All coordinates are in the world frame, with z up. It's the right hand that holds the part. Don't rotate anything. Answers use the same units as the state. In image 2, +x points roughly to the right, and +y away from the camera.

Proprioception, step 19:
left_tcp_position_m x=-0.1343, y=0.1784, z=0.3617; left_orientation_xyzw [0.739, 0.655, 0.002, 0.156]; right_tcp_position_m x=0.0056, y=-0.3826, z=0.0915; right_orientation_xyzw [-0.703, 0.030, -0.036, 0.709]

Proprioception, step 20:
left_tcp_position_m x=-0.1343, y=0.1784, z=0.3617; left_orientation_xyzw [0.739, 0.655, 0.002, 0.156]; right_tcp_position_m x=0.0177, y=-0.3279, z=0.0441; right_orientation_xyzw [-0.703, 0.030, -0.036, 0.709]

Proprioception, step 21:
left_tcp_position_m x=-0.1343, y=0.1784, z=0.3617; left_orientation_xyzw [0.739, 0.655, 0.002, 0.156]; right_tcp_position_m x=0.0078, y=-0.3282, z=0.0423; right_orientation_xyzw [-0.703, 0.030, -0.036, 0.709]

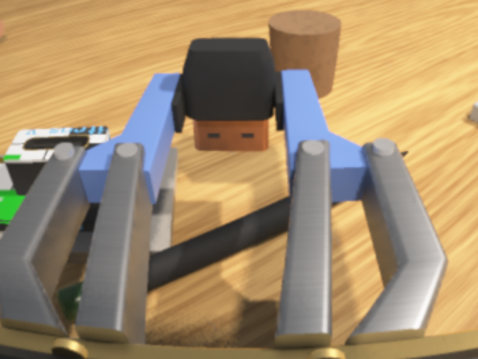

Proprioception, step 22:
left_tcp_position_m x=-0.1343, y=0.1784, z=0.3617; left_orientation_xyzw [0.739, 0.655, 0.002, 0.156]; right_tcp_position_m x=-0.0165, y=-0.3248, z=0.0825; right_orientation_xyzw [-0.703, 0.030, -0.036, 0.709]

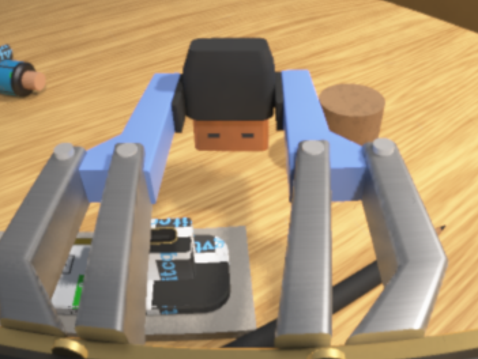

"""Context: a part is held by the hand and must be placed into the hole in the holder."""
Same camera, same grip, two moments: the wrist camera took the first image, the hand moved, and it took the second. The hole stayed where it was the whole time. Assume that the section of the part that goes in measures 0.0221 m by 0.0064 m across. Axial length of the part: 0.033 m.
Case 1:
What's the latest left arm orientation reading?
[0.739, 0.655, 0.002, 0.156]
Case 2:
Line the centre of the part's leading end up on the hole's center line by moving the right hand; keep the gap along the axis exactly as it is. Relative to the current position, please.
x=-0.0333, y=0.0038, z=0.0000
